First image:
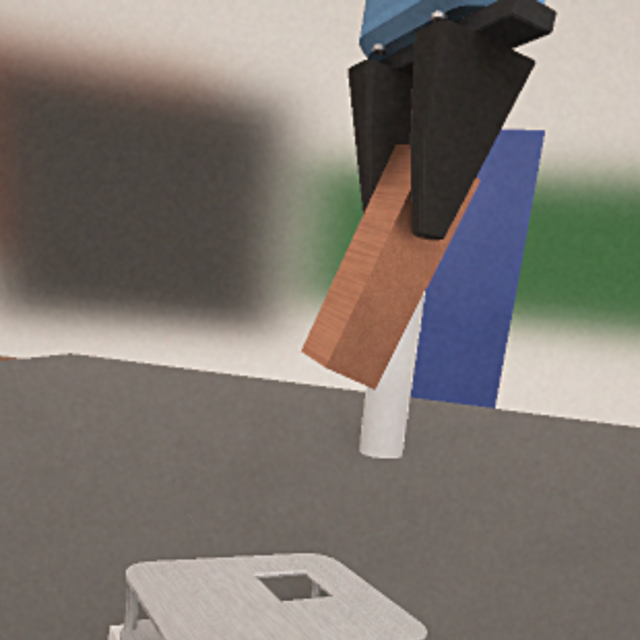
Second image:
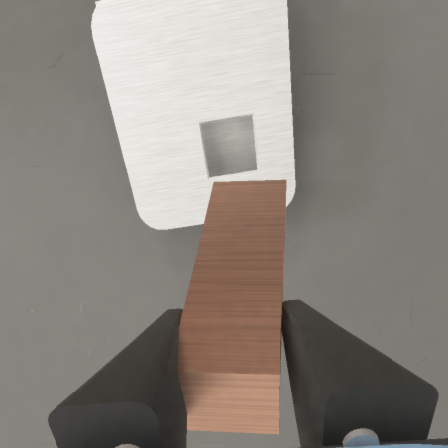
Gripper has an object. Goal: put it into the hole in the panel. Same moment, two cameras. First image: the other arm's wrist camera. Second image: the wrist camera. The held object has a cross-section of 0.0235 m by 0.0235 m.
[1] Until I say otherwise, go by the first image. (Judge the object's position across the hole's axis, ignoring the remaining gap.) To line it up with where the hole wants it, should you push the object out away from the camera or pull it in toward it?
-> Pull in
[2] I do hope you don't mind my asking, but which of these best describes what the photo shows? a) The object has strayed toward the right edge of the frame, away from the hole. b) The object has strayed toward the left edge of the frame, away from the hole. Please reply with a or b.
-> a
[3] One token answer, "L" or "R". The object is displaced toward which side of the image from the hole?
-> R
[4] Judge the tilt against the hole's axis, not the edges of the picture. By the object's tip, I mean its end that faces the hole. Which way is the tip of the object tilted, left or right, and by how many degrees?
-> Left, 16 degrees
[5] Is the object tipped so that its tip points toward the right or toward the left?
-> Its tip points toward the left.
